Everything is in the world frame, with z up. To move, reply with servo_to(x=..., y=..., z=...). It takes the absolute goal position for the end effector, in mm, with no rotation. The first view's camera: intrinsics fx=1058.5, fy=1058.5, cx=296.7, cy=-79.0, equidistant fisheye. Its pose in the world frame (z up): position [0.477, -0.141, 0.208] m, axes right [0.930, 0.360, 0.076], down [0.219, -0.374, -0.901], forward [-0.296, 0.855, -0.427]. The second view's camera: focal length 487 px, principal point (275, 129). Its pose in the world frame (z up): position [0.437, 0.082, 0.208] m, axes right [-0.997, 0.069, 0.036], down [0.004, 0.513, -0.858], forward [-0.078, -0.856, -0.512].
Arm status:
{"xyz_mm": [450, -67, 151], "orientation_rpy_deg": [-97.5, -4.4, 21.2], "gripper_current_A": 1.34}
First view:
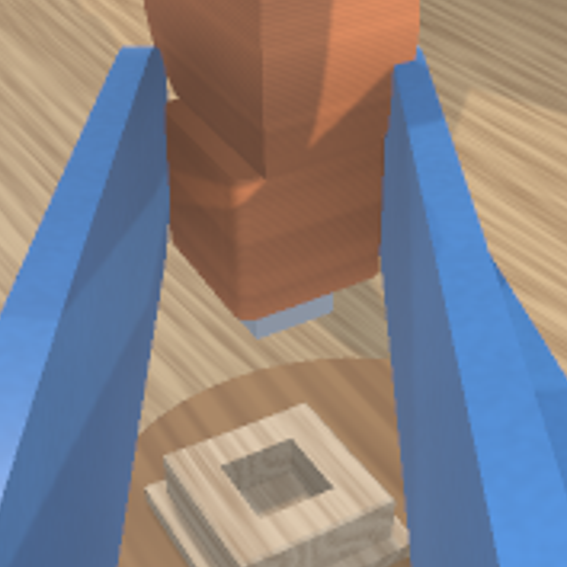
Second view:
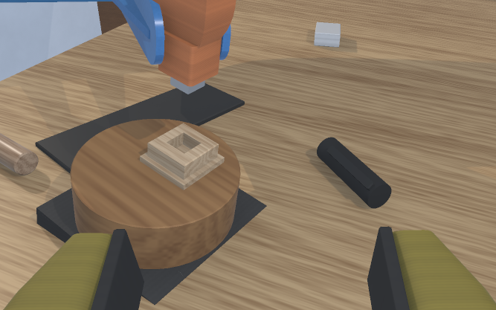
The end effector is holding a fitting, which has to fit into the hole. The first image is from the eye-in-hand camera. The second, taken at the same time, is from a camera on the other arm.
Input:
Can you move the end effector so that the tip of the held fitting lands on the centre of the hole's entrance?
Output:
servo_to(x=453, y=-69, z=126)
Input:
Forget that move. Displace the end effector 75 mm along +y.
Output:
servo_to(x=450, y=8, z=151)
